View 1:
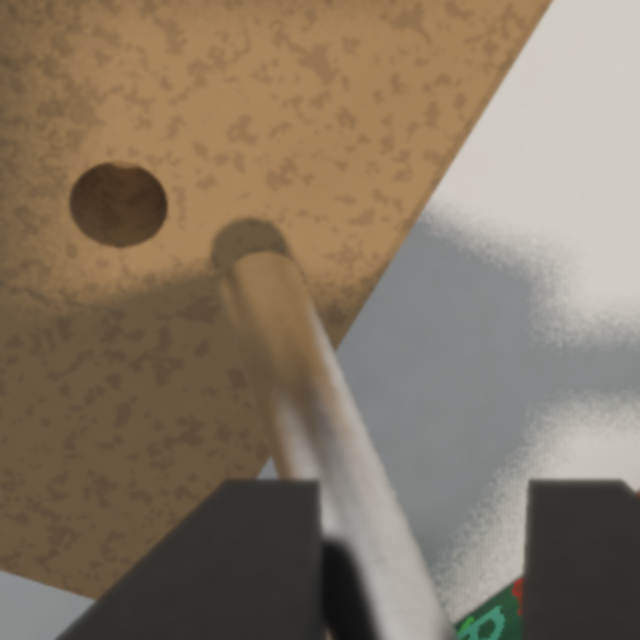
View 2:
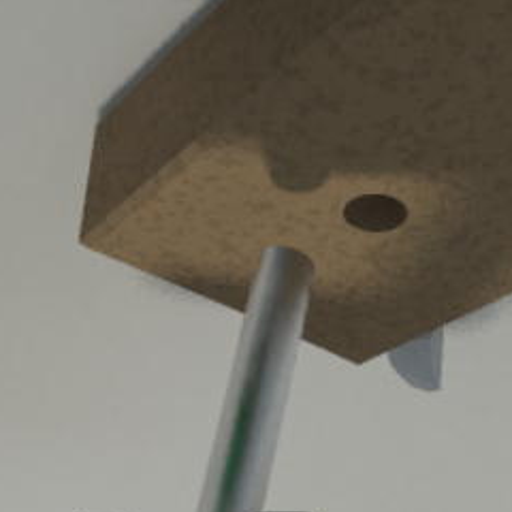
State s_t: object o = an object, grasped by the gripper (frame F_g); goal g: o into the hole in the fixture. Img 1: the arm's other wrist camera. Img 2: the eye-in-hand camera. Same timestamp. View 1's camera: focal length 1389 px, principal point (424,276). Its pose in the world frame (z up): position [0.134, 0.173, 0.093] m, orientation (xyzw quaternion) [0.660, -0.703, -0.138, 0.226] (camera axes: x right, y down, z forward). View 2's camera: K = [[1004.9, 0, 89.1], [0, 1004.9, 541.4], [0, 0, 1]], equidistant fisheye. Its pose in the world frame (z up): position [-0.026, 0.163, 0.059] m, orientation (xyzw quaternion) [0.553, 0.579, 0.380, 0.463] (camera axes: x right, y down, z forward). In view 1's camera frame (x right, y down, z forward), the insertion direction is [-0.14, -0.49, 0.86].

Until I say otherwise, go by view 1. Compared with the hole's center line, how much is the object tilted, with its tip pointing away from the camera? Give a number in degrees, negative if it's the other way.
0
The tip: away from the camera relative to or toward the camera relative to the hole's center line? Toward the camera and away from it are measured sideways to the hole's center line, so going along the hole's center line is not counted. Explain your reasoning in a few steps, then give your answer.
View 1: tip at (259,285), hole at (118,205)
View 2: tip at (287,259), hole at (375,213)
Let g be the gap along the axis, d the offset away from view 1's camera, and s the offset to the right in view 1
s ≈ 12.1 mm
In view 1 it looks 5.2 mm out along the axis: 0.45 g + 0.89 d - 0.09 s = 5.2
In view 2 it looks 5.6 mm out along the axis: 0.81 g - 0.55 d - 0.2 s = 5.6
Solving: g = 10.9 mm, d = 1.5 mm
So: away
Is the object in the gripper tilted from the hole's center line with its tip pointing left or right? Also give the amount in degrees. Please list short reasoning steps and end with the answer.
Tip at (259,285)
30 mm back along its center line: (345,510)
If it were straight, that would be at (275,515)
The difference has a component of 70.3 px right
At about 15.25 px/mm, that's 70.3 / 15.25 = 4.6 mm
Its rear end leans asin(4.6 / 30) = 9° that way, so its tip points left
So: left, 9°
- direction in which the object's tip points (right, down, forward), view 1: [-0.29, -0.49, 0.82]
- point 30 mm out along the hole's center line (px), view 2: (377,423)
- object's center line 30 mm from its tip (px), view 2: (236,483)
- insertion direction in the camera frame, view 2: [0.12, -0.95, 0.28]
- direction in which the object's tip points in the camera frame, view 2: [0.27, -0.92, 0.29]
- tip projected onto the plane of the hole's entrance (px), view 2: (289,188)
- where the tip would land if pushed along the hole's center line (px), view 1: (255,224)
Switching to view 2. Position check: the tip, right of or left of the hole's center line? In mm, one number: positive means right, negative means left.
-11.1
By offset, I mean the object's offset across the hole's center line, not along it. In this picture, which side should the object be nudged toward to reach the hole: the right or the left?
It should be nudged toward the right.
